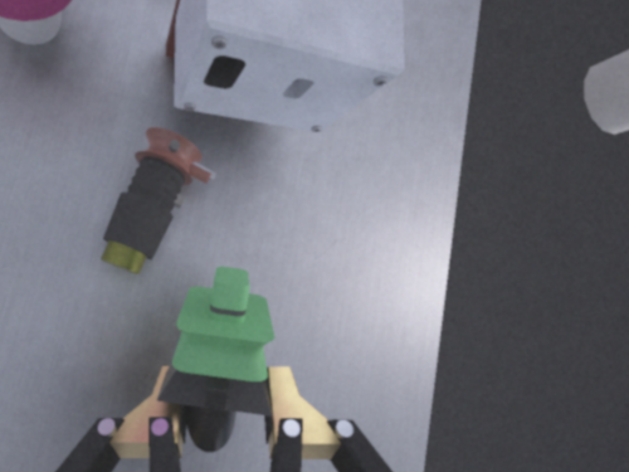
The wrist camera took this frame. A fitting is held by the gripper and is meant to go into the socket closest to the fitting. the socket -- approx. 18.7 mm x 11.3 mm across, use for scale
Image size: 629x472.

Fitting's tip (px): [232, 275]
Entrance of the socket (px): [223, 73]
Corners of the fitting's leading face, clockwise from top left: [217, 265], [247, 269], [249, 287], [214, 282]
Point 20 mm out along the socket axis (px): [223, 129]
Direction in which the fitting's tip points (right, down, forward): [0.14, -0.95, -0.27]
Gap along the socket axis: 70.4 mm
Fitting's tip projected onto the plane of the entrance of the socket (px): [234, 60]
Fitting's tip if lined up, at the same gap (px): [221, 276]
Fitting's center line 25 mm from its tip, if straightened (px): [231, 356]

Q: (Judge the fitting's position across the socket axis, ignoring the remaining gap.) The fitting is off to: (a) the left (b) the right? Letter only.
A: b

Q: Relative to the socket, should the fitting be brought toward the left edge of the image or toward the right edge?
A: It should be brought toward the left edge.

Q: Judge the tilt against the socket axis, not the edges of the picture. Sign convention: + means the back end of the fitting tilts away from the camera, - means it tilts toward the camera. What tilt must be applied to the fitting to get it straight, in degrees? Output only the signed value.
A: -20

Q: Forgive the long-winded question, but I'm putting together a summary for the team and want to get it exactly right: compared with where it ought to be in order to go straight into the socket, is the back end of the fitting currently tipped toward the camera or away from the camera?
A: Away

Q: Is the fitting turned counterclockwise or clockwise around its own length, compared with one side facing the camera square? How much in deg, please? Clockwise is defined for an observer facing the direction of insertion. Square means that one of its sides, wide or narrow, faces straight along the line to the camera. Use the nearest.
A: 2° clockwise

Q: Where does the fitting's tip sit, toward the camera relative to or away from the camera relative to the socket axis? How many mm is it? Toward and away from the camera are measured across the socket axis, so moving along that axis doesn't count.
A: 7.4 mm toward

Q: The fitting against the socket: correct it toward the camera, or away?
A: away

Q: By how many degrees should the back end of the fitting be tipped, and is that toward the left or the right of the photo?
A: 7°, toward the right.

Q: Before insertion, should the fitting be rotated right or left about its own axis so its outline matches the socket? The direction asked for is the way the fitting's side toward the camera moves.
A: Right

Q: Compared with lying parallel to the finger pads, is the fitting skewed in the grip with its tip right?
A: Yes
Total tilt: 21°
